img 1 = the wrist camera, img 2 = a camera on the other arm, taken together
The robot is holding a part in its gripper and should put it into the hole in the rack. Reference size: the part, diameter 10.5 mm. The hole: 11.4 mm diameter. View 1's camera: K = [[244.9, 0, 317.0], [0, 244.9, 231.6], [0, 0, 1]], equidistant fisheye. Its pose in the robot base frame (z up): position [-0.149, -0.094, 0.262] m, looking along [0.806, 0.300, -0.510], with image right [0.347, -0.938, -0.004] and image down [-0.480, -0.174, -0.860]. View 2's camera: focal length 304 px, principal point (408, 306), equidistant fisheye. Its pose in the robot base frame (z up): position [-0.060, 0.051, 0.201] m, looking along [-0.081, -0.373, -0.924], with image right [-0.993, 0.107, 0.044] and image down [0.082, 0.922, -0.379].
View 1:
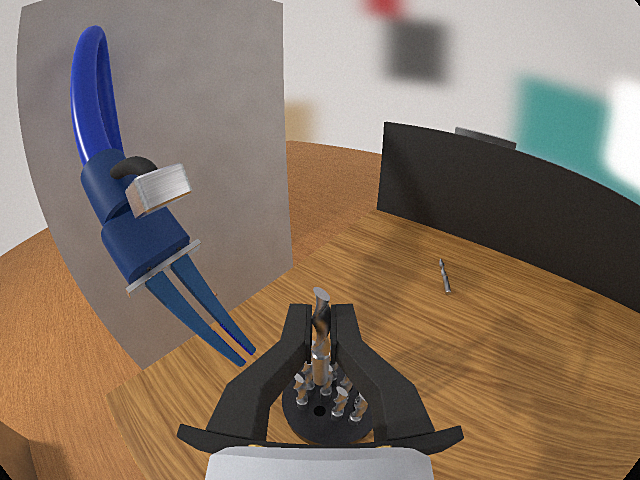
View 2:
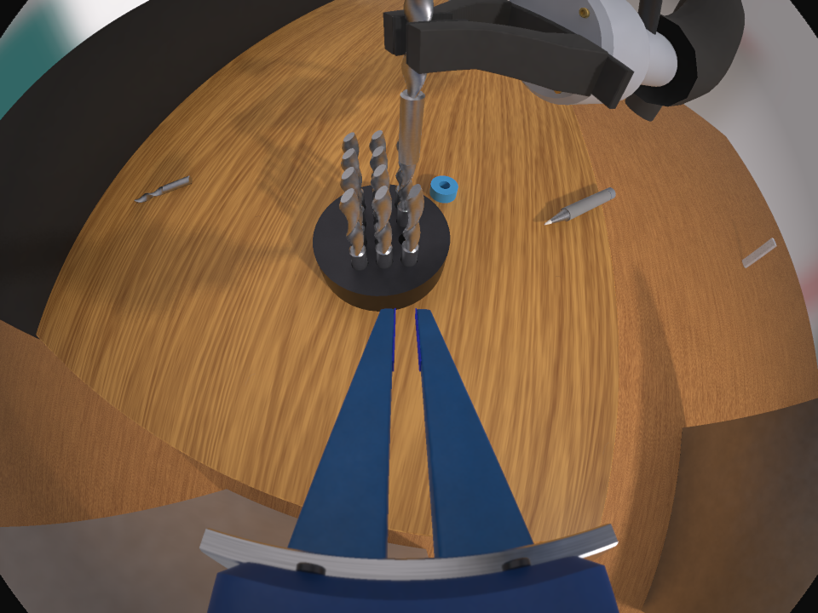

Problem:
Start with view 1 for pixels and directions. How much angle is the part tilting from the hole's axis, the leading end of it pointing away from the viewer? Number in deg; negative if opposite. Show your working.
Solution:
If it were straight, the part would be seen about 25° from end-on
It's seen about 25° from end-on
Its top leans 25 - 25 = 0°
Answer: 0
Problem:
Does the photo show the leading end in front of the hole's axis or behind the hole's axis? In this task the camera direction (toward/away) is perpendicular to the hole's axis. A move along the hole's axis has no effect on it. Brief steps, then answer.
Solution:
View 1: leading end at (320, 379), hole at (319, 411)
View 2: leading end at (408, 160), hole at (406, 239)
Let g be the gap along the axis, d the offset away from view 1's camera, and s the offset to the right in view 1
s ≈ 0.3 mm
In view 1 it looks 23.1 mm out along the axis: 0.3 g + 0.95 d = 23.1
In view 2 it looks 40.8 mm out along the axis: 0.57 g - 0.39 d + 0.72 s = 40.8
Solving: g = 72.2 mm, d = 1.5 mm
Answer: Behind
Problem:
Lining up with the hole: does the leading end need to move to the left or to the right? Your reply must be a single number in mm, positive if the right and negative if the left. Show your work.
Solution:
Leading end at (320, 379), hole at (319, 411)
Gap along the axis ≈ 71.9 mm
Pushed straight in, it lands at (320, 409)
Its miss has a component of 0.4 px to the right
Scale that way ≈ 1.09 px/mm
Offset = 0.4 / 1.09 = 0.4 mm
Answer: -0.4
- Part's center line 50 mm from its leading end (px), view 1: (320, 341)
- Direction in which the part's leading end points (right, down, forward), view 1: [0.00, 0.86, 0.51]
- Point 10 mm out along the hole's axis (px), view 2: (407, 230)
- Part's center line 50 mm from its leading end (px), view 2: (414, 71)
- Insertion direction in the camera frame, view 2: [-0.04, 0.38, 0.92]
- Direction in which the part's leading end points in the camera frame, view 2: [-0.04, 0.38, 0.92]
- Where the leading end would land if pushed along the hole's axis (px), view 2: (404, 239)
